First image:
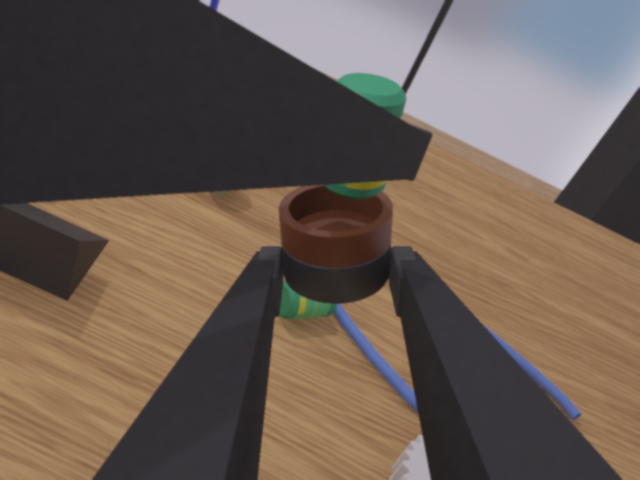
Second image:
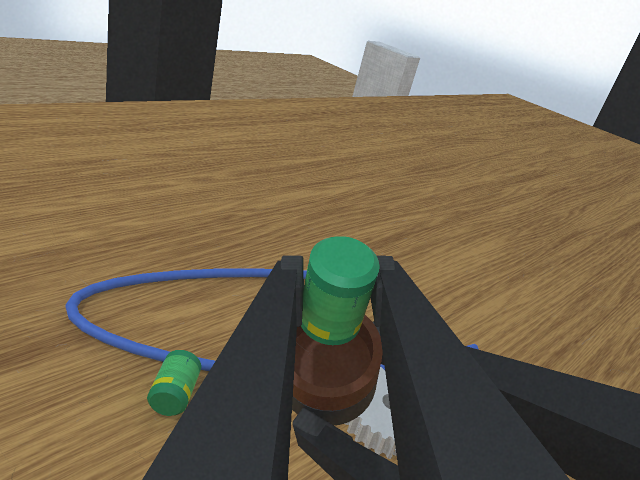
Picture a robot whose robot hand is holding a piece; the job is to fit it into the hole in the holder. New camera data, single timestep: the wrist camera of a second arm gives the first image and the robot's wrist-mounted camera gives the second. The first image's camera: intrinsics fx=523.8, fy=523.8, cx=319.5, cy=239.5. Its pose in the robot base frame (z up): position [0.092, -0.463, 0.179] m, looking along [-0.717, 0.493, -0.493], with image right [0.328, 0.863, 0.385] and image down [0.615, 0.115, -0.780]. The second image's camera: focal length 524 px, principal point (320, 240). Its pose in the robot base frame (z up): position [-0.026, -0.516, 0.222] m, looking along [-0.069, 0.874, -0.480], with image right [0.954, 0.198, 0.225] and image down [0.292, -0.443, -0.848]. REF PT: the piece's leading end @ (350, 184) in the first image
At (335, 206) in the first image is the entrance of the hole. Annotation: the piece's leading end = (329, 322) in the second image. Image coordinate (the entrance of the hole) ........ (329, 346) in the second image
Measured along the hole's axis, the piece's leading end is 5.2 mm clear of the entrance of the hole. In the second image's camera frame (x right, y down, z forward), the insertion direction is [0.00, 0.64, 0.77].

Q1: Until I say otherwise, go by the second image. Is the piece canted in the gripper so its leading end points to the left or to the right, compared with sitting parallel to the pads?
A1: left
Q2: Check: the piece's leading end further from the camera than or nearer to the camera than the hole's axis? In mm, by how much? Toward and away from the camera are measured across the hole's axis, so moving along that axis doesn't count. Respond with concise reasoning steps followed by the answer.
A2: The second image: leading end at (329, 322), hole at (329, 346)
The first image: leading end at (350, 184), hole at (335, 206)
Let g be the gap along the axis, d the offset away from the second image's camera, and s the offset to the right in the second image
s ≈ -0.4 mm
In the second image it looks 7.6 mm out along the axis: 0.48 g + 0.88 d = 7.6
In the first image it looks 6.3 mm out along the axis: 0.87 g + 0.27 d - 0.41 s = 6.3
Solving: g = 5.3 mm, d = 5.8 mm
Final answer: 5.8 mm further
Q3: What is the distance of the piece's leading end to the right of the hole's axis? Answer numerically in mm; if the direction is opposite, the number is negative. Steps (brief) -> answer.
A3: Leading end at (329, 322), hole at (329, 346)
Gap along the axis ≈ 5.2 mm
Pushed straight in, it lands at (328, 330)
Its miss has a component of 1.3 px to the left
Scale that way ≈ 3.06 px/mm
Offset = 1.3 / 3.06 = 0.4 mm
Final answer: -0.4
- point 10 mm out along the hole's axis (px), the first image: (335, 175)
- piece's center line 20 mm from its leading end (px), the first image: (363, 122)
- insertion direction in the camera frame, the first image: [0.03, 0.84, 0.54]
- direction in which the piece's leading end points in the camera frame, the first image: [-0.14, 0.80, 0.59]
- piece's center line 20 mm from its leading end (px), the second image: (339, 282)
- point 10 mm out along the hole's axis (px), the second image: (330, 330)
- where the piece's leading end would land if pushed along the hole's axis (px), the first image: (350, 200)
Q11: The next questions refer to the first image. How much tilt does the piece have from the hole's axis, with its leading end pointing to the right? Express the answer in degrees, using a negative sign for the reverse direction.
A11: -9
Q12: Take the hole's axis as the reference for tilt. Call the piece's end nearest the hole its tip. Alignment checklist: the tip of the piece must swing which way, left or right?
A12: right
